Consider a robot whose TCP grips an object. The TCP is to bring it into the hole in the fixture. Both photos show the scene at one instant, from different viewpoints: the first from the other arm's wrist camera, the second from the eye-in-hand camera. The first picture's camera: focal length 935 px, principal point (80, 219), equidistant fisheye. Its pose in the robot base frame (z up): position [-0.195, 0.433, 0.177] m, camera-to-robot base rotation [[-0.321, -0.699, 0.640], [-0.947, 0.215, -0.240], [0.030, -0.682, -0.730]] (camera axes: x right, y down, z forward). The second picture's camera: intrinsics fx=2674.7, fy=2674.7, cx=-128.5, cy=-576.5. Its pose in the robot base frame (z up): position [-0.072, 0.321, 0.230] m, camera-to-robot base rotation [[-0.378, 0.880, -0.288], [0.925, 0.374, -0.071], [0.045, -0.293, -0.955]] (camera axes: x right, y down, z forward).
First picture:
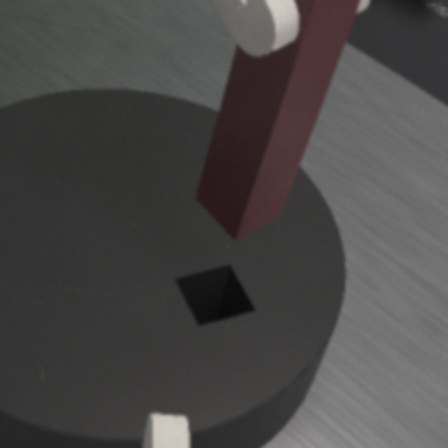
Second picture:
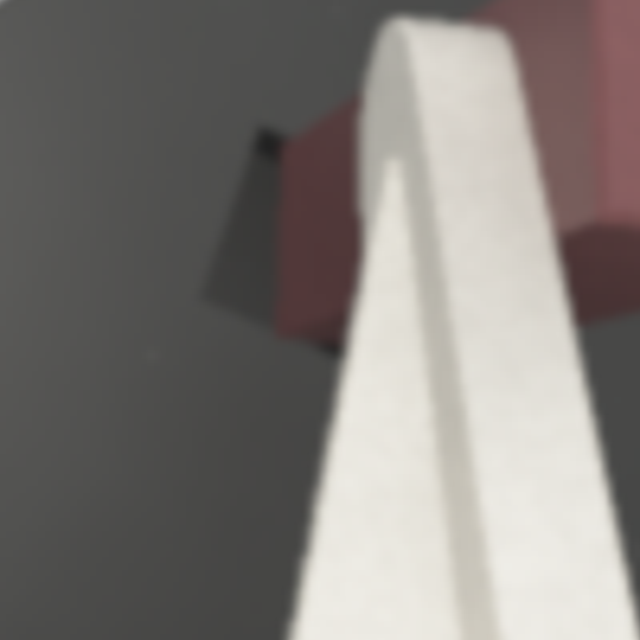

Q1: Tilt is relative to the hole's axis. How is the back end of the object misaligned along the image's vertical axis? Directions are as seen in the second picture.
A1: Tilted up
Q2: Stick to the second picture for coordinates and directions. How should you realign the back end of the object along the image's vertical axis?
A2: Tilt it down
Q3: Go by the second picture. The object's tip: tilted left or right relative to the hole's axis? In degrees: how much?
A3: 1 degree left
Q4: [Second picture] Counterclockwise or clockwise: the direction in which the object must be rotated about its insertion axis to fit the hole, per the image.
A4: clockwise
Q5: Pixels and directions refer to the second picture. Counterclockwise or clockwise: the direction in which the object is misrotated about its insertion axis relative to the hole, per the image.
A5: counterclockwise
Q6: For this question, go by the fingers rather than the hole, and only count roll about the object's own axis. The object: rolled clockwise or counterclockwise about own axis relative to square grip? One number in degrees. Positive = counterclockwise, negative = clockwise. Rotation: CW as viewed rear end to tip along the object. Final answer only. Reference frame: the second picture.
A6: 0
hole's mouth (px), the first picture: (214, 294)
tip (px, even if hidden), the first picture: (237, 208)
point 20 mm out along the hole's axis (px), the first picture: (228, 232)
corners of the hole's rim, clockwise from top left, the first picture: (174, 278), (230, 264), (256, 310), (198, 326)
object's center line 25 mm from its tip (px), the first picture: (266, 119)
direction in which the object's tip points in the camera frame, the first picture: [-0.08, 0.62, 0.78]
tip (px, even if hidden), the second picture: (368, 250)
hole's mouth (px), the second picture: (314, 246)
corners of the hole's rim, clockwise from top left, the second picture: (260, 125), (428, 195), (369, 371), (199, 299)
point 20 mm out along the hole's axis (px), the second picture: (373, 247)
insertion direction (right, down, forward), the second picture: [-0.04, 0.29, 0.96]
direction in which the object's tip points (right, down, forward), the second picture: [-0.06, 0.39, 0.92]
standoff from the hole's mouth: 26 mm
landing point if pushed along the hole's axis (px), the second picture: (293, 250)
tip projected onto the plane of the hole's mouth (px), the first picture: (219, 290)
